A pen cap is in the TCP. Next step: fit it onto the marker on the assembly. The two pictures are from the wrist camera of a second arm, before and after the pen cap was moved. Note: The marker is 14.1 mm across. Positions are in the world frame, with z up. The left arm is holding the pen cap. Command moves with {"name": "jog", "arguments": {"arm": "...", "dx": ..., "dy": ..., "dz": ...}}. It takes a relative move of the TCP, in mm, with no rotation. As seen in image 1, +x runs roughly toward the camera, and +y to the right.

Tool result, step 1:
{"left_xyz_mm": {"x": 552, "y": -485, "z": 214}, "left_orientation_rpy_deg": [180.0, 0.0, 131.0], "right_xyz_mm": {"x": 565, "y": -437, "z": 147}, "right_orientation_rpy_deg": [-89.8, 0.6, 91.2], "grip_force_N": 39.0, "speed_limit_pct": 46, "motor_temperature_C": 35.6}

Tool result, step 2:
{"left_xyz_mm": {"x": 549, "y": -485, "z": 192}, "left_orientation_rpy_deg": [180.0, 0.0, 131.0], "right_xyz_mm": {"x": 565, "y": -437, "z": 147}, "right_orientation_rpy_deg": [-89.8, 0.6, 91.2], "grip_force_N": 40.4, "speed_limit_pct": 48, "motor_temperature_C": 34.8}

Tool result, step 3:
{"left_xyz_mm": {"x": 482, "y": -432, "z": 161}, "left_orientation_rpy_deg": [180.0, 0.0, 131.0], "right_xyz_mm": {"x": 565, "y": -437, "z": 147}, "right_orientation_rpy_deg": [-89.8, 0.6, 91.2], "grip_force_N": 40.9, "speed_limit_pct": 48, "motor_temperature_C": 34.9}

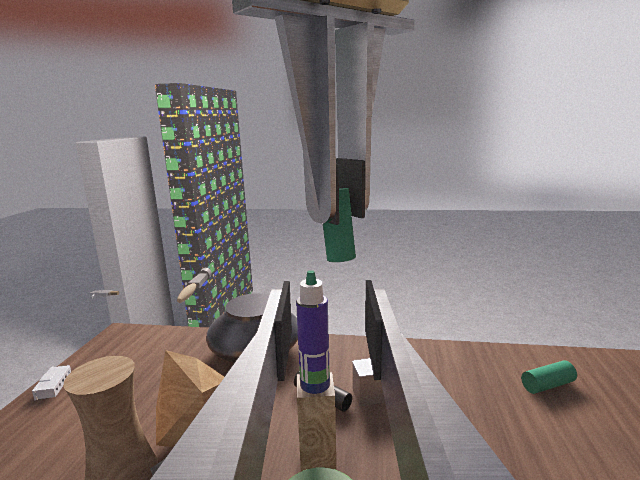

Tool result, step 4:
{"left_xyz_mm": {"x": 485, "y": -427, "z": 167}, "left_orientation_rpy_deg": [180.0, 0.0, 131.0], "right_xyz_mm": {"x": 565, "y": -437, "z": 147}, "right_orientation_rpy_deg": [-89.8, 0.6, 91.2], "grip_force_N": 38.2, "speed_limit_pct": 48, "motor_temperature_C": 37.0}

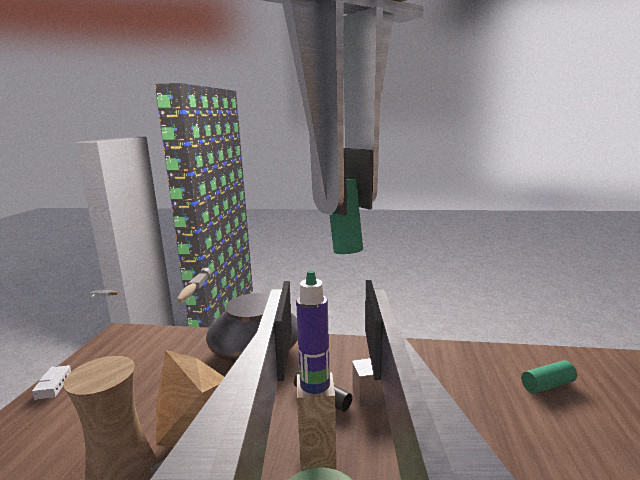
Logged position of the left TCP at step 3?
{"x": 482, "y": -432, "z": 161}
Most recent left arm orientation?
[180.0, 0.0, 131.0]
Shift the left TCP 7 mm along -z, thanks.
{"name": "jog", "arguments": {"arm": "left", "dx": 0, "dy": 0, "dz": -7}}
